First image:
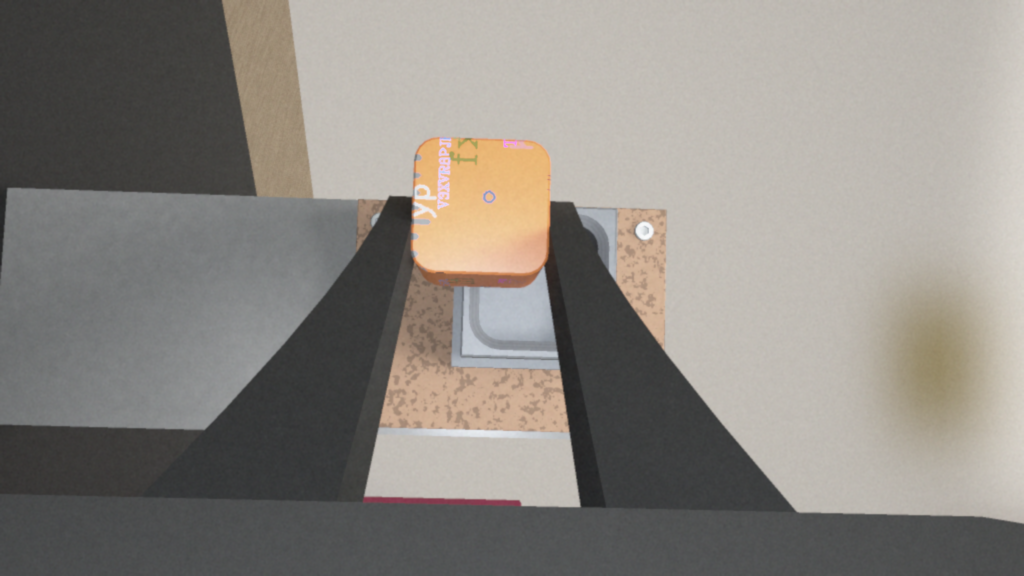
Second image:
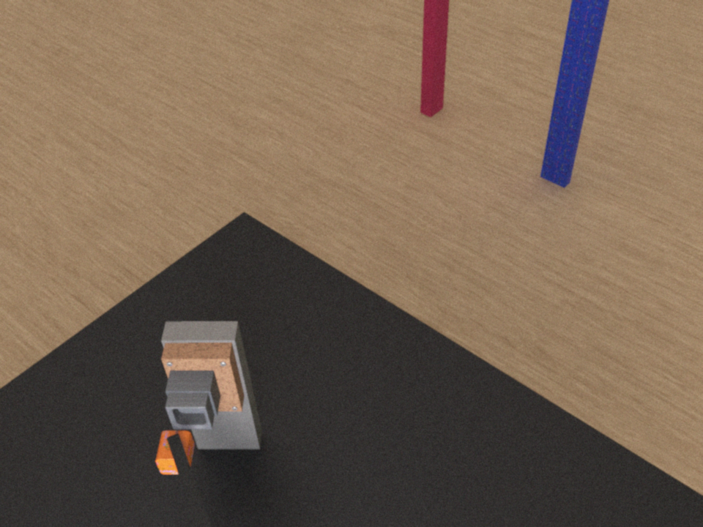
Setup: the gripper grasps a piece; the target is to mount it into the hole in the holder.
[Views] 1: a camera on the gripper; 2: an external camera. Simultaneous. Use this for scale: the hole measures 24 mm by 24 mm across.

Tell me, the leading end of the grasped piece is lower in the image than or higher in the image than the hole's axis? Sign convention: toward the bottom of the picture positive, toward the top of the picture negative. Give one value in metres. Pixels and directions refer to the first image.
-0.0093
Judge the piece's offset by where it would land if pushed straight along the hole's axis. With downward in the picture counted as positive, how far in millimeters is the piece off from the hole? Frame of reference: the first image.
-9.3 mm
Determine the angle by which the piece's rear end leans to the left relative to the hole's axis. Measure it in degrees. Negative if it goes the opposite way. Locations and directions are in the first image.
0
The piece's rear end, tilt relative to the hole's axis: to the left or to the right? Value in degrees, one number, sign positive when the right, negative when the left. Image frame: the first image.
0
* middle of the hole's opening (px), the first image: (539, 281)
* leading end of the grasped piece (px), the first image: (480, 227)
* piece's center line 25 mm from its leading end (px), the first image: (481, 205)
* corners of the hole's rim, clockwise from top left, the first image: (481, 220), (599, 224), (597, 342), (478, 339)
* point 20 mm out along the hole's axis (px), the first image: (546, 271)
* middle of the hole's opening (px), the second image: (189, 418)
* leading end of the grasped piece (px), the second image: (178, 438)
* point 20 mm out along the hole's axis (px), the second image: (184, 441)
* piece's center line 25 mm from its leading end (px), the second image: (172, 467)
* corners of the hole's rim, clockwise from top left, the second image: (170, 410), (201, 410), (206, 427), (176, 427)
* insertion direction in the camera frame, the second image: [0.02, -0.72, 0.69]
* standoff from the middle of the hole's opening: 0.0100 m
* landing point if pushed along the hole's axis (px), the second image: (180, 427)
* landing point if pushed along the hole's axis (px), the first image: (480, 235)
